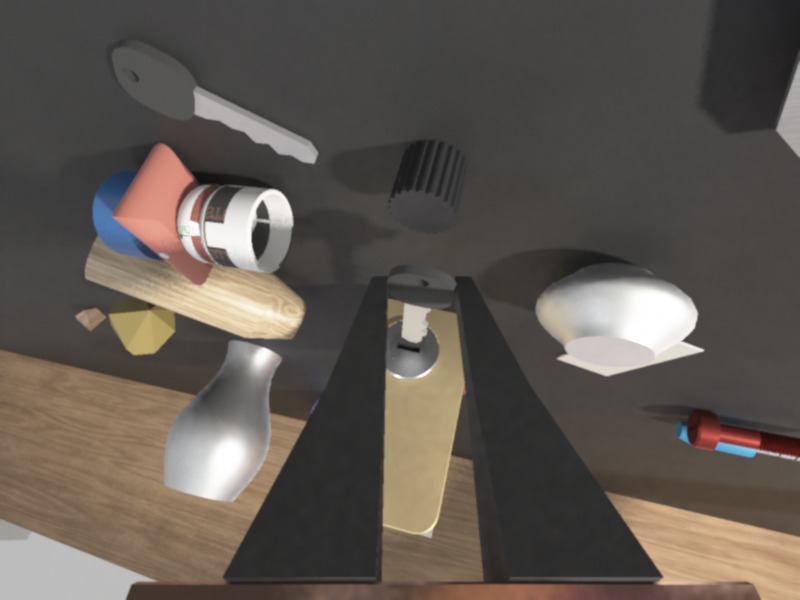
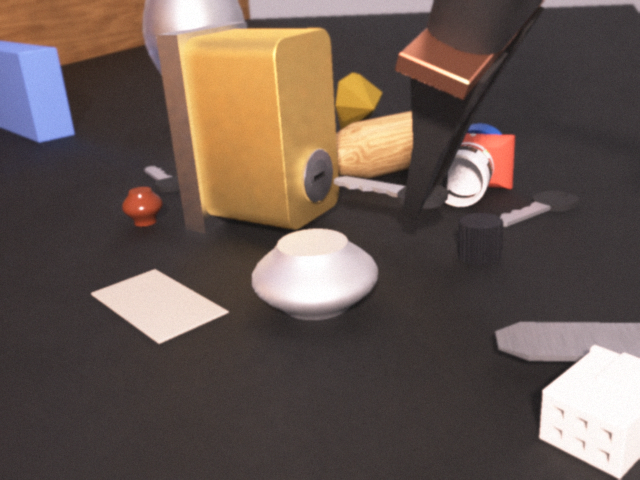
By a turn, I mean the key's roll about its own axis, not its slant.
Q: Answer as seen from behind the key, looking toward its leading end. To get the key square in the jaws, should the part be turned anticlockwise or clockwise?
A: Anticlockwise
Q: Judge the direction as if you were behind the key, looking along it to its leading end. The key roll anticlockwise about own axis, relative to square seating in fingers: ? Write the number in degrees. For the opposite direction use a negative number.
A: -12
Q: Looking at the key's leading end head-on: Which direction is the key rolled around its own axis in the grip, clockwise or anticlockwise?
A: Anticlockwise
